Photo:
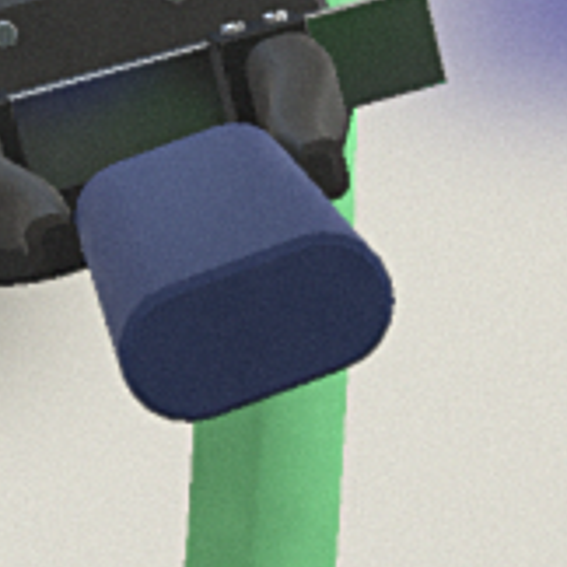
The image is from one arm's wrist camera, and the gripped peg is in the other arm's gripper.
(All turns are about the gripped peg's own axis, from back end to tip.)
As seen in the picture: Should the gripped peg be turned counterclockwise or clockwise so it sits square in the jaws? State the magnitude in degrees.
clockwise, 5°
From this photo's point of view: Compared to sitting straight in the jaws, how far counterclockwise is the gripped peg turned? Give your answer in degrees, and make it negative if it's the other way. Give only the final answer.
5
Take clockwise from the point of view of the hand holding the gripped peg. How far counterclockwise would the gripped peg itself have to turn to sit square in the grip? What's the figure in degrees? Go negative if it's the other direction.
5
